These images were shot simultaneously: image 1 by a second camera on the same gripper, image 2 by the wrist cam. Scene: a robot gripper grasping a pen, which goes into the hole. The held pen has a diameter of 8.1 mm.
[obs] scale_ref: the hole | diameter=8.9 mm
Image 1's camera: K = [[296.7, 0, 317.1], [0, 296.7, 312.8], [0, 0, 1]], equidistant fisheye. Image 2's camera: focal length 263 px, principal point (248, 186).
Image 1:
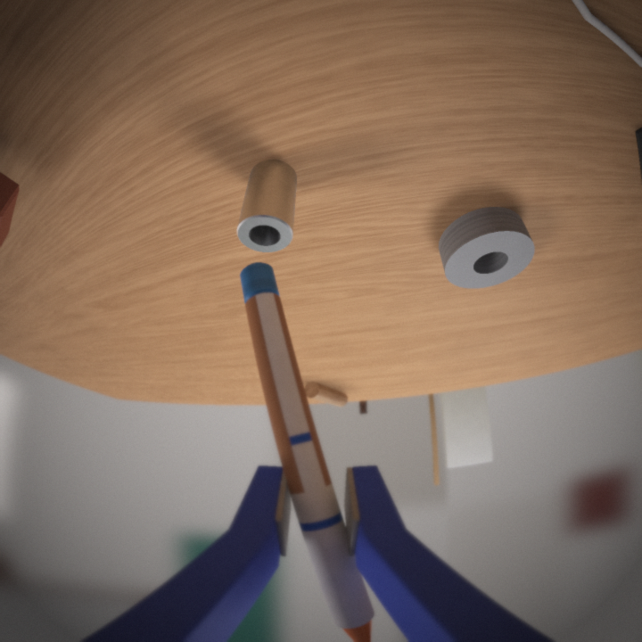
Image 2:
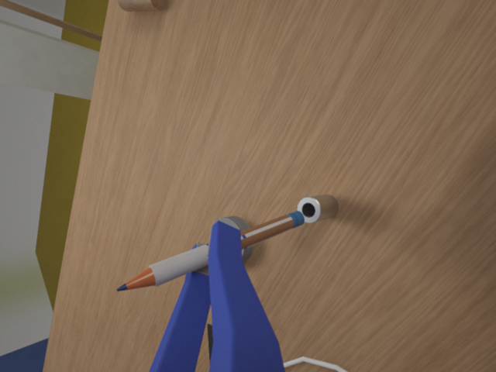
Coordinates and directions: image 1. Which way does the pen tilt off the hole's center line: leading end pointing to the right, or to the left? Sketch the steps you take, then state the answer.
Leading end at (256, 270)
50 mm back along its center line: (311, 489)
If it were straight, that would be at (239, 494)
The difference has a component of 70.2 px to the right
At about 5.3 px/mm, that's 70.2 / 5.3 = 13.2 mm
Its tail end leans asin(13.2 / 50) = 15° that way, so its leading end points to the left
Answer: Left

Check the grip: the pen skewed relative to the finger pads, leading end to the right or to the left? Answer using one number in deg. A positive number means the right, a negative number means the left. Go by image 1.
-16

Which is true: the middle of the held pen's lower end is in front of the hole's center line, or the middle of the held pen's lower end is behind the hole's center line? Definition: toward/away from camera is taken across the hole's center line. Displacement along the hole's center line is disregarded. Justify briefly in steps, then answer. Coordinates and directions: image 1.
Image 1: leading end at (256, 270), hole at (264, 235)
Image 2: leading end at (300, 217), hole at (308, 210)
Let g be the gap along the axis, d the offset away from image 1's camera, and s the offset to the right in image 1
s ≈ -1.0 mm
In image 1 it looks 8.4 mm out along the axis: 0.76 g + 0.65 d + 0.01 s = 8.4
In image 2 it looks 3.0 mm across the axis (down is positive): -0.98 d + 0.19 s = 3.0
Solving: g = 13.8 mm, d = -3.3 mm
Answer: In front
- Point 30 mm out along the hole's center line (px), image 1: (252, 338)
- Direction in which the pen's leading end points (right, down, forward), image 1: [-0.27, -0.86, 0.42]
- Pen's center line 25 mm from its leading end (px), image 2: (265, 231)
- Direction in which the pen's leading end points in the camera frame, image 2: [0.79, -0.20, 0.58]
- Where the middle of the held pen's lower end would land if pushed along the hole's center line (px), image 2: (312, 214)
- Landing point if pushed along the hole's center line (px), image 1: (262, 227)

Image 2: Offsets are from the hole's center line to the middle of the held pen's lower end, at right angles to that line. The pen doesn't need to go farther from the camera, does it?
Yes, it does.

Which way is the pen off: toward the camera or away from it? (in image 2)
Toward the camera, 1.5 mm.
